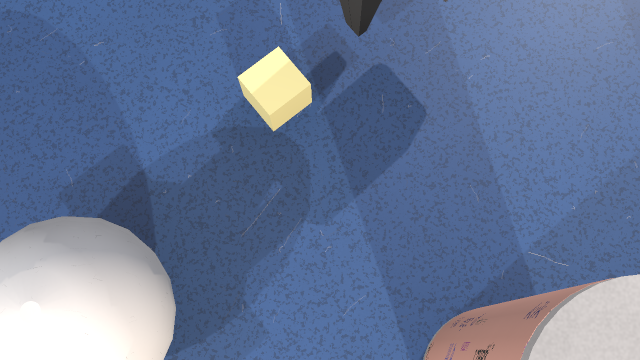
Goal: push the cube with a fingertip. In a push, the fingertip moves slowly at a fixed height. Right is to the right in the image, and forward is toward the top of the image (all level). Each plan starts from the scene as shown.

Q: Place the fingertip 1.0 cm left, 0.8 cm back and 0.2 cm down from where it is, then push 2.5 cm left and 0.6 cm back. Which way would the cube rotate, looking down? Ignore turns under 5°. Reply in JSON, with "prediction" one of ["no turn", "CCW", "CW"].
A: {"prediction": "CCW"}

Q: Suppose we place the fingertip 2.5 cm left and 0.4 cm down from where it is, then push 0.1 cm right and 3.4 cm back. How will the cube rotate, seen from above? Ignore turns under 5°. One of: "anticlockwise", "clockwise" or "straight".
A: clockwise

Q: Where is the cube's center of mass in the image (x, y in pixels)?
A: (276, 90)

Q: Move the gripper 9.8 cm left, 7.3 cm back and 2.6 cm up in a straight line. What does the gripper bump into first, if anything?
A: The cube

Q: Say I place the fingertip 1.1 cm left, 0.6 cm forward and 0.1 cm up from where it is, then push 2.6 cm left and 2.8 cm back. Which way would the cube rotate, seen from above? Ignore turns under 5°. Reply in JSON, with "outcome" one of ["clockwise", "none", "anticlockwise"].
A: {"outcome": "anticlockwise"}

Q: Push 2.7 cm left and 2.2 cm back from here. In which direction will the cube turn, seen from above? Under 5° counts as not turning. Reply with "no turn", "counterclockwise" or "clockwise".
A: no turn

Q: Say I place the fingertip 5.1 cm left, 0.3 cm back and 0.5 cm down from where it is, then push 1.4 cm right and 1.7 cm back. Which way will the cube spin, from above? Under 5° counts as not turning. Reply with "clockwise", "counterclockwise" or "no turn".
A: no turn

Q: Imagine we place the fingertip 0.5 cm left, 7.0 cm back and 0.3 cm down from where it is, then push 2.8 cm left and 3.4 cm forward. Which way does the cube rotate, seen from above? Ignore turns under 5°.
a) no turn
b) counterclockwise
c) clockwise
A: c

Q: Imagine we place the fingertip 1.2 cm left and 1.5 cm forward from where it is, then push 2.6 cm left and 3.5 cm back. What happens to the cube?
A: It slides, and turns counterclockwise by about 30° (seen from above).

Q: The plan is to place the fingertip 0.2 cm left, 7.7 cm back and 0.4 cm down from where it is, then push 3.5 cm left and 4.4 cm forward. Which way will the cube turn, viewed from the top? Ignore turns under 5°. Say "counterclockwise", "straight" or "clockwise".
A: clockwise

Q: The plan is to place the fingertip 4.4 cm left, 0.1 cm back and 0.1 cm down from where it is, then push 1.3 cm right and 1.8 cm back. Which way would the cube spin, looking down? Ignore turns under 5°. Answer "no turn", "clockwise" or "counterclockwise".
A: clockwise
